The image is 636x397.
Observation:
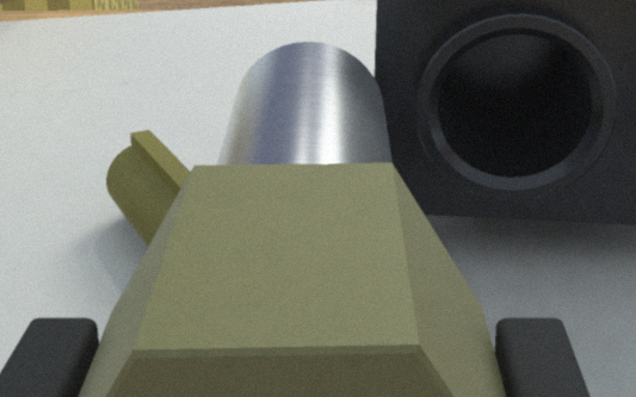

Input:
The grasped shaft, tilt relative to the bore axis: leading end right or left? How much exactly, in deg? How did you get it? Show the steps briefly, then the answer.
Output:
Leading end at (309, 109)
50 mm back along its center line: (302, 226)
If it were straight, that would be at (273, 226)
The difference has a component of 28.5 px right
At about 6.45 px/mm, that's 28.5 / 6.45 = 4.4 mm
Its tail end leans asin(4.4 / 50) = 5° that way, so its leading end points left
Answer: 5 deg left
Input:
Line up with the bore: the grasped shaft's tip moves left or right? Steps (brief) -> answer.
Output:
Leading end at (309, 109), bore at (515, 111)
Gap along the axis ≈ 1.3 mm
Pushed straight in, it lands at (310, 107)
Its miss has a component of 205.5 px left
Scale that way ≈ 4.88 px/mm
Offset = 205.5 / 4.88 = 42.1 mm
Answer: right
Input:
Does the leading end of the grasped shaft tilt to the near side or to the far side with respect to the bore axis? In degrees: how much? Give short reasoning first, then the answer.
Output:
Leading end at (309, 109)
50 mm back along its center line: (302, 226)
If it were straight, that would be at (273, 226)
The difference has a component of 0.3 px to the far side
At about 5.77 px/mm, that's 0.3 / 5.77 = 0.1 mm
Its tail end leans asin(0.1 / 50) = 0° that way
Answer: 0 deg
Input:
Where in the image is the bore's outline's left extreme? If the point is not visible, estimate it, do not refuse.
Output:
(438, 110)
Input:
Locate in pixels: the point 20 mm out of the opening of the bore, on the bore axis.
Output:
(526, 151)
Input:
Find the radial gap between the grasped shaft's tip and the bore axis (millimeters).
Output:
42.1
